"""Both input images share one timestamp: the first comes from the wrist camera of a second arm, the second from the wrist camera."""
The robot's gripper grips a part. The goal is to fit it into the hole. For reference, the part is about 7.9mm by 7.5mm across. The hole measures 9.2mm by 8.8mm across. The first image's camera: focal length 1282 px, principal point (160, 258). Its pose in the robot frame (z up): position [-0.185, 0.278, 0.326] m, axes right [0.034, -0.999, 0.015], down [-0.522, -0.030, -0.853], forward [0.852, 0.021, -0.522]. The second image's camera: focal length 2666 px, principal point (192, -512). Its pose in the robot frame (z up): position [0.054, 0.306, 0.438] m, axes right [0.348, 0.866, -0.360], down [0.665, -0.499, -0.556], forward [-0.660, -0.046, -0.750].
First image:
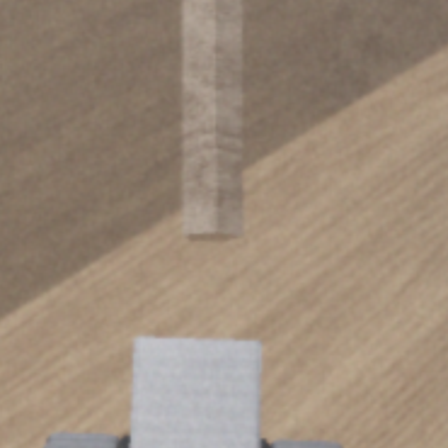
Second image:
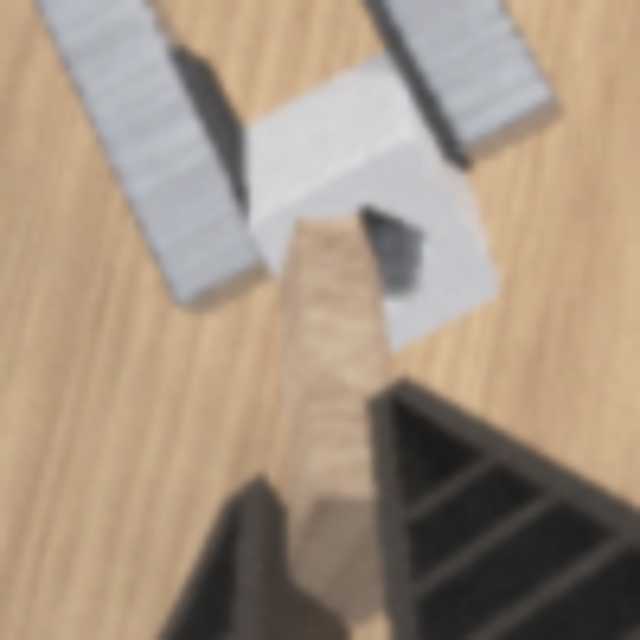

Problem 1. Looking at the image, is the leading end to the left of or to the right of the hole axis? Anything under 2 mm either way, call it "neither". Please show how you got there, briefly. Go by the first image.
Leading end at (211, 237), hole at (197, 350)
Gap along the axis ≈ 13.6 mm
Pushed straight in, it lands at (208, 340)
Its miss has a component of 11.3 px to the right
Scale that way ≈ 7.69 px/mm
Offset = 11.3 / 7.69 = 1.5 mm
Answer: neither
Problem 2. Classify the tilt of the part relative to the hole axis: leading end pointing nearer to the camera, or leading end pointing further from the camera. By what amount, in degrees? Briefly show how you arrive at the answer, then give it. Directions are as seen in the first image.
Leading end at (211, 237)
30 mm back along its center line: (210, 14)
If it were straight, that would be at (217, 23)
The difference has a component of 10.4 px nearer to the camera
At about 3.25 px/mm, that's 10.4 / 3.25 = 3.2 mm
Its tail end leans asin(3.2 / 30) = 6° that way, so its leading end points further from the camera
Answer: 6 deg further
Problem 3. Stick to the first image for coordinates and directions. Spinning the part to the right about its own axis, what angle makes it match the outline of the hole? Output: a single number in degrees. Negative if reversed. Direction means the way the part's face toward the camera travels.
-26
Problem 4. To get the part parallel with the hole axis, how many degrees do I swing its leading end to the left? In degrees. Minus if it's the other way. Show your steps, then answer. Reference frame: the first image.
Leading end at (211, 237)
30 mm back along its center line: (210, 14)
If it were straight, that would be at (217, 23)
The difference has a component of 6.5 px to the left
At about 7.42 px/mm, that's 6.5 / 7.42 = 0.9 mm
Its tail end leans asin(0.9 / 30) = 2° that way, so its leading end points to the right
Answer: 2
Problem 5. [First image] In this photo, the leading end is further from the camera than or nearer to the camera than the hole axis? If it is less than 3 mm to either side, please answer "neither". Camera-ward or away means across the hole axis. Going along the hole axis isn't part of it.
nearer
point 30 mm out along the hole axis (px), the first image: (203, 136)
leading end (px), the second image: (328, 258)
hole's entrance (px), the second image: (375, 258)
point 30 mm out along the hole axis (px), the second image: (404, 416)
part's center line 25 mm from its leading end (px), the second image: (338, 358)
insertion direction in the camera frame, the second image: [0.00, -0.10, 1.00]
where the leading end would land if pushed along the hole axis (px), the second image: (319, 196)
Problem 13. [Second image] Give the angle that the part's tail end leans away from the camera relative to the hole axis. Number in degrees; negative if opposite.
-6
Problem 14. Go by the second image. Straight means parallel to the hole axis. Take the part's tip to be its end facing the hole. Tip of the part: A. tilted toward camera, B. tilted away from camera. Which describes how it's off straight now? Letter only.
B
